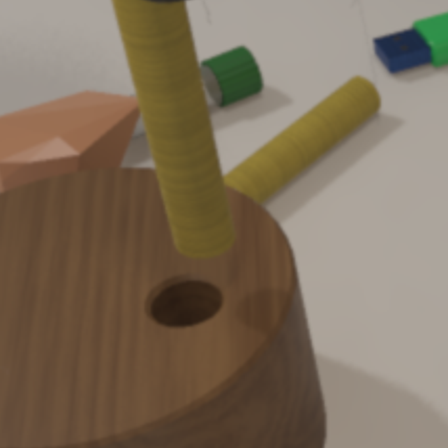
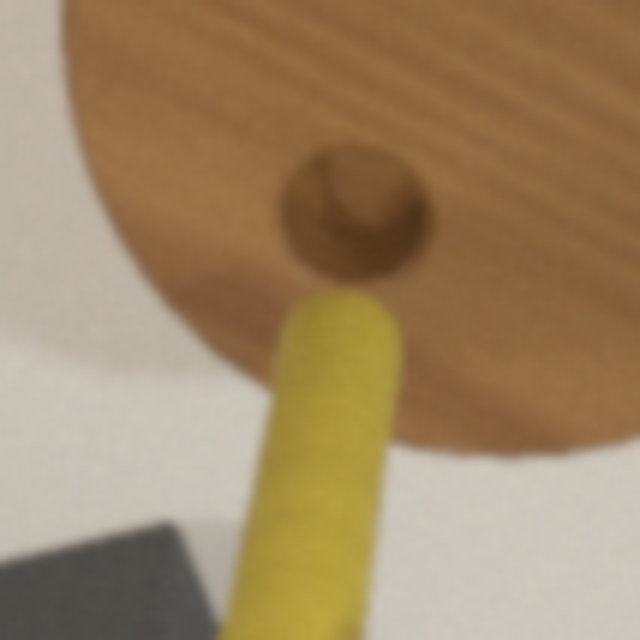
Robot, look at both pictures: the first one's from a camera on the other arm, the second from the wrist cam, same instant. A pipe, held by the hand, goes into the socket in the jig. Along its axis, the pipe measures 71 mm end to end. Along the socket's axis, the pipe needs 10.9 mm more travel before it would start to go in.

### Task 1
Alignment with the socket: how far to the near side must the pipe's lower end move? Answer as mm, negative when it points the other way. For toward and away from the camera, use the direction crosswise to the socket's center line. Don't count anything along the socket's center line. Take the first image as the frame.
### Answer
1.1
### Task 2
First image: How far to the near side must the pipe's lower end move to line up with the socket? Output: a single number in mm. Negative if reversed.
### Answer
1.1
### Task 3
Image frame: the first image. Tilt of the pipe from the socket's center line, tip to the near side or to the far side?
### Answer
far side
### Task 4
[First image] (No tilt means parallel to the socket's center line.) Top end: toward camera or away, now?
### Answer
toward
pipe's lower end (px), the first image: (205, 238)
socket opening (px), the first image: (185, 299)
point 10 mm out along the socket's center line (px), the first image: (172, 255)
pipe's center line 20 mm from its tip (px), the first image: (182, 141)
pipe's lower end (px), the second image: (341, 346)
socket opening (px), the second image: (353, 222)
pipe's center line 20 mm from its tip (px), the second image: (320, 473)
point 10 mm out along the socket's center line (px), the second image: (350, 276)
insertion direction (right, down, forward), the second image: [0.02, -0.63, 0.77]
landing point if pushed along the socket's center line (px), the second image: (344, 285)
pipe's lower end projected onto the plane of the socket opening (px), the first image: (218, 287)
